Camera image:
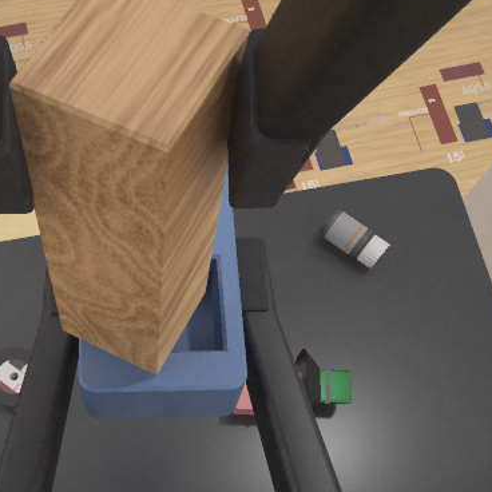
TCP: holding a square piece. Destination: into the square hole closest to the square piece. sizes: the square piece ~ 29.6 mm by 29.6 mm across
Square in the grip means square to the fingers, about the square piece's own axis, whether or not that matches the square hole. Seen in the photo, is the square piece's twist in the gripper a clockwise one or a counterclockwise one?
It's a clockwise twist.
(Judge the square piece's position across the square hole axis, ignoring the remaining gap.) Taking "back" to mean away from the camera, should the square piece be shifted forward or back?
back
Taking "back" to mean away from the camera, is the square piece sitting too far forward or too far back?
too far forward
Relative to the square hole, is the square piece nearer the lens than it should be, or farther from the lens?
Nearer
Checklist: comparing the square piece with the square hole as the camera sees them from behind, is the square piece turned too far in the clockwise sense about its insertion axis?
Yes
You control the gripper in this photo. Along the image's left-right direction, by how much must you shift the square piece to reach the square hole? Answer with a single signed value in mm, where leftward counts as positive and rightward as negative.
-9.2 mm
